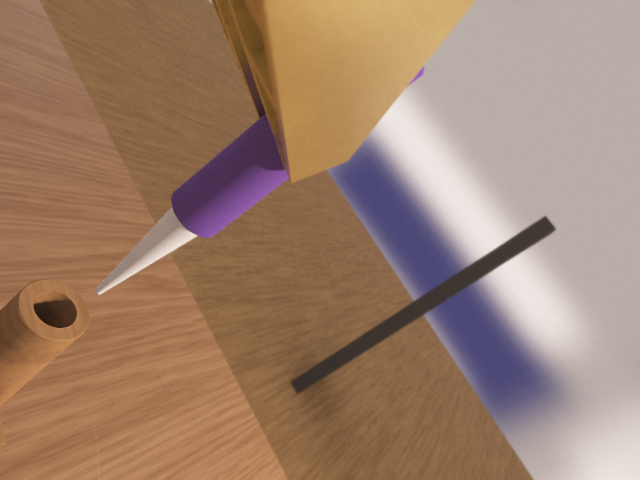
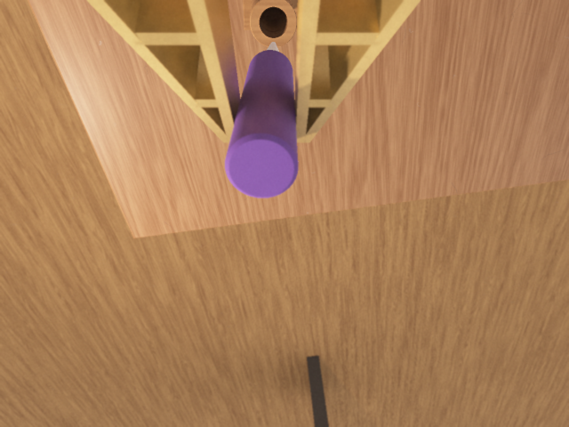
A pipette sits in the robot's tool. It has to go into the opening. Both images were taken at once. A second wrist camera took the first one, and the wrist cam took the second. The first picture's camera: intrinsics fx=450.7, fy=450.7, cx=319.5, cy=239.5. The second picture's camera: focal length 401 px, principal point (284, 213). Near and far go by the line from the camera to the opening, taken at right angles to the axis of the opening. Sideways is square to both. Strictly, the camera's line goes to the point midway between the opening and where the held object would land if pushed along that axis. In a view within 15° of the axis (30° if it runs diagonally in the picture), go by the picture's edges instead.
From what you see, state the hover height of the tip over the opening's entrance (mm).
12 mm
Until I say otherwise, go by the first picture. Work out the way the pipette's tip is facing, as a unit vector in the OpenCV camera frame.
[-0.78, 0.53, 0.34]
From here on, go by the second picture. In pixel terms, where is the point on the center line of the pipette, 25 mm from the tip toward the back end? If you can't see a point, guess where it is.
(272, 58)
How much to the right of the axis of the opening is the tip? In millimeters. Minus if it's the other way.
-1
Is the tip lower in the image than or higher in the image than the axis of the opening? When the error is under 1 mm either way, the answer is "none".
Lower
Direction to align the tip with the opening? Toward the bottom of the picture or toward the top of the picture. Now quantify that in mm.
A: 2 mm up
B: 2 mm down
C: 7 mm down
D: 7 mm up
D
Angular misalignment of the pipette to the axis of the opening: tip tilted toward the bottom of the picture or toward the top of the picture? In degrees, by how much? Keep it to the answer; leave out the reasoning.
0°
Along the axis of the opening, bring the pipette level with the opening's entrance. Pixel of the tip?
(272, 38)
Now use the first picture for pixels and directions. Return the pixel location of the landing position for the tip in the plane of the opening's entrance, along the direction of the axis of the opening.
(77, 310)
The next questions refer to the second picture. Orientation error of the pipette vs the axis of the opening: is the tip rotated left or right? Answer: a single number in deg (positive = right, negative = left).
3
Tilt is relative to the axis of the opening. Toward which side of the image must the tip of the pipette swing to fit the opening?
Left
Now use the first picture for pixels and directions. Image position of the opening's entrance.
(55, 308)
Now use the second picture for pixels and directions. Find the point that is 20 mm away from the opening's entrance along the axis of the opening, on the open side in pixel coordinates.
(275, 31)
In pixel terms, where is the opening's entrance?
(273, 22)
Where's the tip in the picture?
(273, 44)
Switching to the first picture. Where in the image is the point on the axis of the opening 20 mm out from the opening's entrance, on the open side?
(93, 274)
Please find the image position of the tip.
(98, 291)
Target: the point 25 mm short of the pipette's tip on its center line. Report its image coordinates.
(148, 250)
